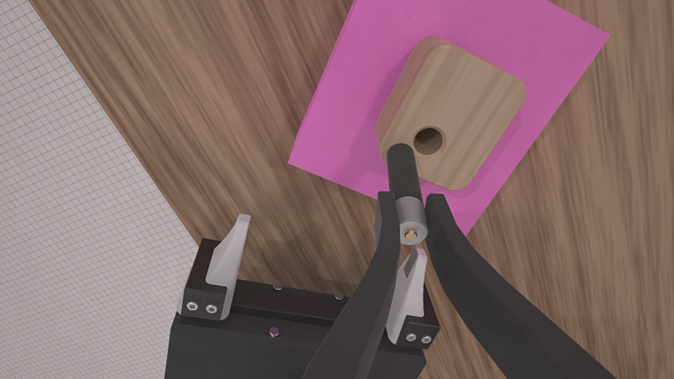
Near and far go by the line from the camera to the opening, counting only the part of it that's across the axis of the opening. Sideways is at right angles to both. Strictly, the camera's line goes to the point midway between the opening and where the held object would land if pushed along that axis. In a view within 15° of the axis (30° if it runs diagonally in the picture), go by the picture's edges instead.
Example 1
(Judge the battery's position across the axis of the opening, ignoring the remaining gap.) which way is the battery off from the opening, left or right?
left

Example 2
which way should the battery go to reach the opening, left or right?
right

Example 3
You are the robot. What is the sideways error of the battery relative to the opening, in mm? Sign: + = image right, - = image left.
-12 mm

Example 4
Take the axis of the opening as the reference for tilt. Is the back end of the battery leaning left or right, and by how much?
Left, 6°

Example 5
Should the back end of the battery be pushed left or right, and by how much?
Right, 6°

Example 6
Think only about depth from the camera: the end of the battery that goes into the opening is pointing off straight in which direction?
Toward the camera
